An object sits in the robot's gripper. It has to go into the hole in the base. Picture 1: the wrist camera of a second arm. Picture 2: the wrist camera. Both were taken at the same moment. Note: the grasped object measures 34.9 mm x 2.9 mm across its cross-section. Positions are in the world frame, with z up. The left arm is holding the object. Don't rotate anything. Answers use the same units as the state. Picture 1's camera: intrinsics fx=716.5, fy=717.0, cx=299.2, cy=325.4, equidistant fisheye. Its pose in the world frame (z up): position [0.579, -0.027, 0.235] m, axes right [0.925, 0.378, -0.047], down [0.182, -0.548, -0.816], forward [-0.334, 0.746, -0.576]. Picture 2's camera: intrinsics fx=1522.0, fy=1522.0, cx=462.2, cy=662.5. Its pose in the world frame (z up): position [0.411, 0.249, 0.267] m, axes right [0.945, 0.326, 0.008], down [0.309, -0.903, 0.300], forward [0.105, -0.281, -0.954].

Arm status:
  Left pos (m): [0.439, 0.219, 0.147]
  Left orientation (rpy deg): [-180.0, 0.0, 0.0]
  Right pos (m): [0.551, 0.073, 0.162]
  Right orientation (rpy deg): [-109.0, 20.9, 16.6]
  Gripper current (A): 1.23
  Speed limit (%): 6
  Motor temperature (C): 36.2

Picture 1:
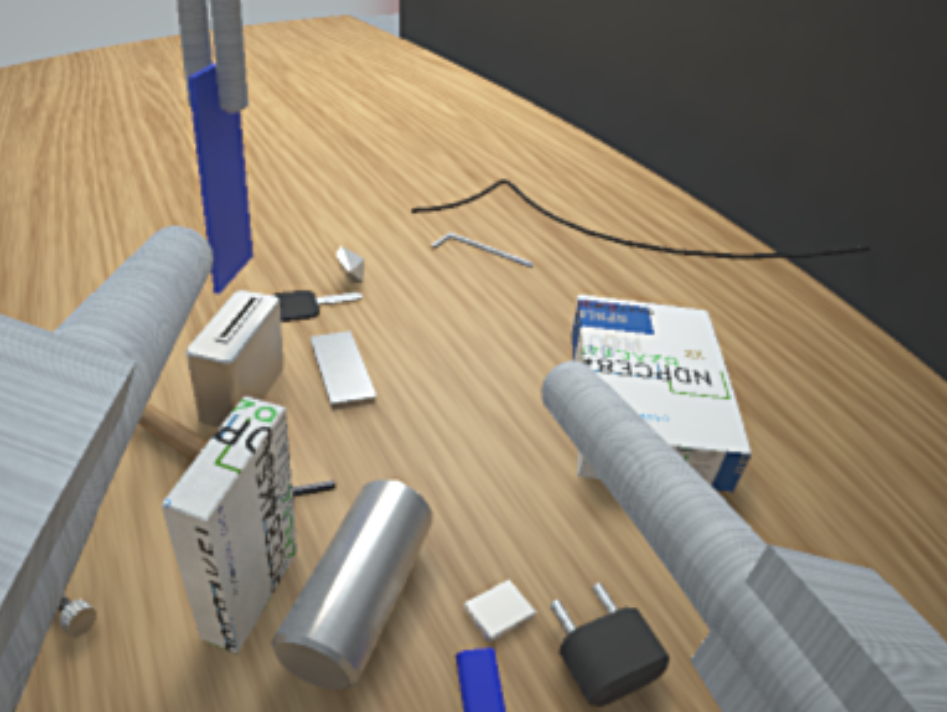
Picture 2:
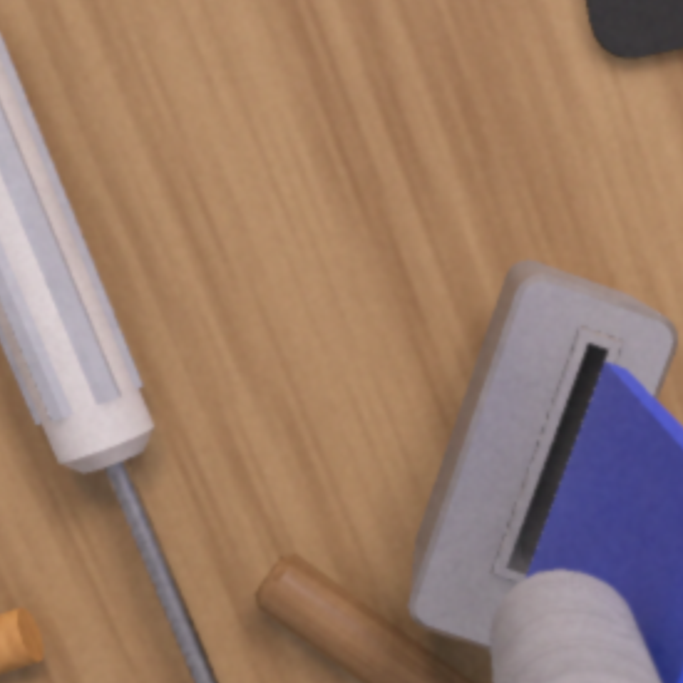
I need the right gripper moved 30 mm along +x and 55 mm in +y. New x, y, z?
[0.581, 0.128, 0.162]

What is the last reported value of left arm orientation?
[-180.0, 0.0, 0.0]
